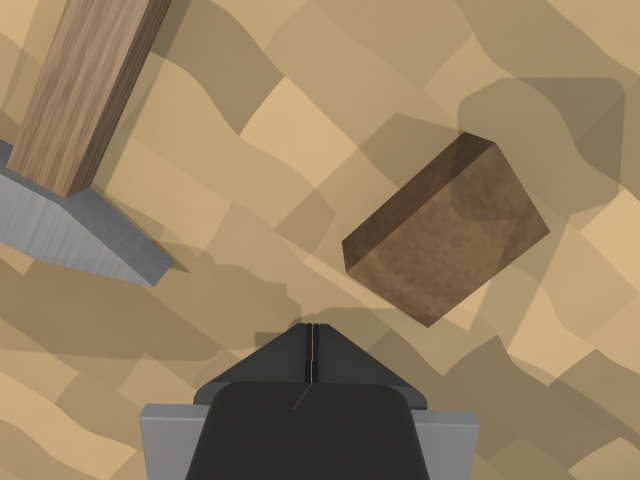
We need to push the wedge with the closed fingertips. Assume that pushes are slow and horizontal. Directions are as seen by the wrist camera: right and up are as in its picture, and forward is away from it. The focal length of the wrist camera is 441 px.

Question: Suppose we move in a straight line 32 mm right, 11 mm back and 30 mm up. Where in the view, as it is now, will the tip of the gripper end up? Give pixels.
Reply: (401, 264)

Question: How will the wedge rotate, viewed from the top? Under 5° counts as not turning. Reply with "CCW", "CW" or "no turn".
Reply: no turn
